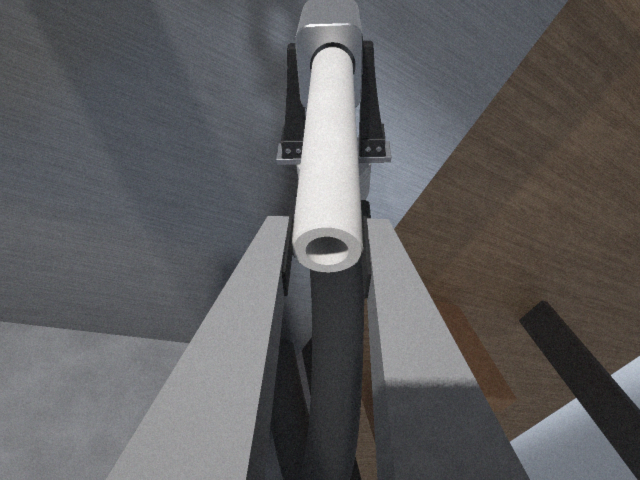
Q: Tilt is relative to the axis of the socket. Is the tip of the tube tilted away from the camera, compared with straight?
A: No
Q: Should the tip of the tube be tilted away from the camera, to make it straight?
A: Yes
